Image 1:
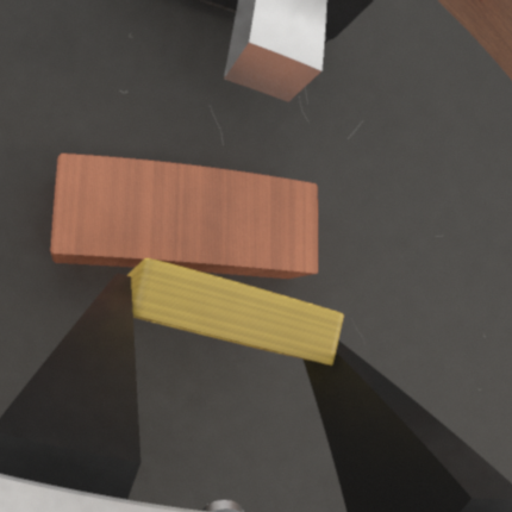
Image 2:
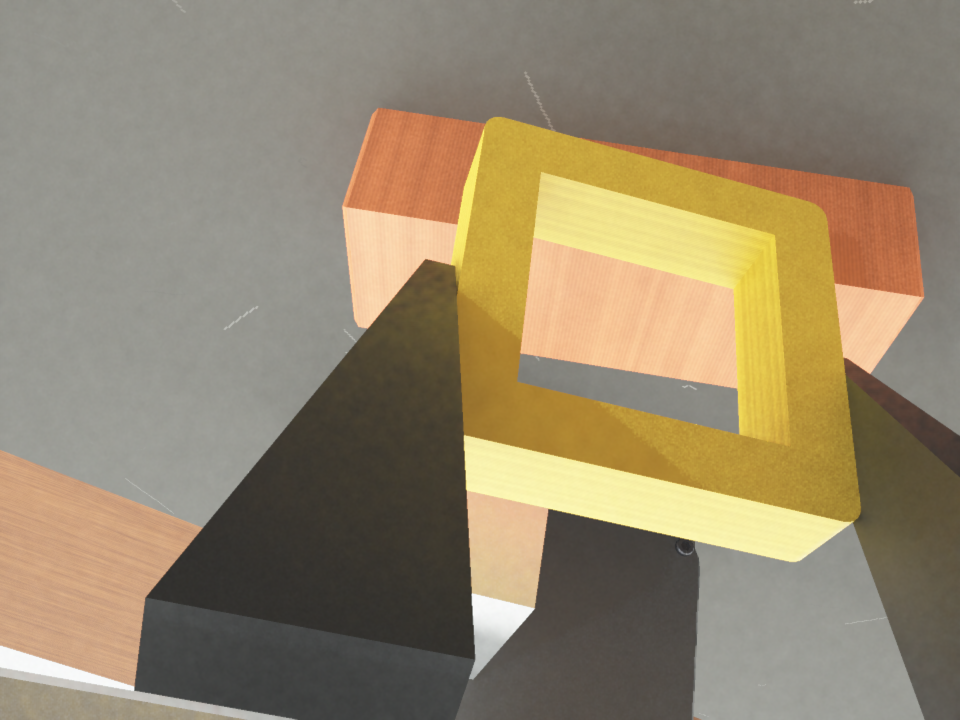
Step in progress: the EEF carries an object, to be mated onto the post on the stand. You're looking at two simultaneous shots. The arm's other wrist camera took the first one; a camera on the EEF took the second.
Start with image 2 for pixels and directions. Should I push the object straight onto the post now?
Not yet. Turn the object 2° clockwise, as seen from its rear end. Then guide it straight on.
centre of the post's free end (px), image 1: (270, 74)
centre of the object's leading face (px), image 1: (223, 291)
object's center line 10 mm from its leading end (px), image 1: (214, 325)
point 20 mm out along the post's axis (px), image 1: (263, 123)
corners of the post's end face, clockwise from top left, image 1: (249, 42), (321, 70), (288, 102), (223, 78)
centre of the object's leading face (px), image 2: (622, 355)
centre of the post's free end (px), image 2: (484, 535)
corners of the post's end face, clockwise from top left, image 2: (436, 467), (550, 495), (534, 608), (412, 579)
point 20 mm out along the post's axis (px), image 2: (506, 497)
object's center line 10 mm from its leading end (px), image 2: (649, 315)
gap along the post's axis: 77 mm
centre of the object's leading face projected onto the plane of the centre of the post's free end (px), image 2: (499, 545)
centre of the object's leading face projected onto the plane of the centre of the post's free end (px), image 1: (262, 69)
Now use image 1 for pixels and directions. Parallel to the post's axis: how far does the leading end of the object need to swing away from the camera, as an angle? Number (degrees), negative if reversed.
1
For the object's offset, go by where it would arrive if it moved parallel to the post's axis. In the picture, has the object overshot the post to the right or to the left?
It has overshot to the left.
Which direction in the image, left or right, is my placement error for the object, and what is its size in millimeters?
Left, 3 mm
